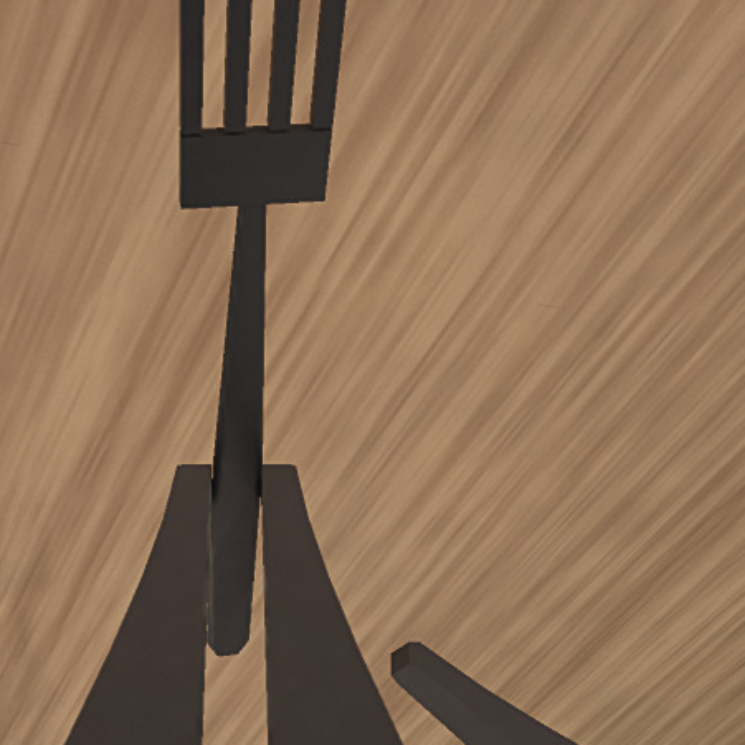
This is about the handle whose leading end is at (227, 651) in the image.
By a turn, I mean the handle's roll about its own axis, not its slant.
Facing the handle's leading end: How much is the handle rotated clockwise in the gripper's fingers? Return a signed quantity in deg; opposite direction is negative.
+9
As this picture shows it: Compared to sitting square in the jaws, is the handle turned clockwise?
no
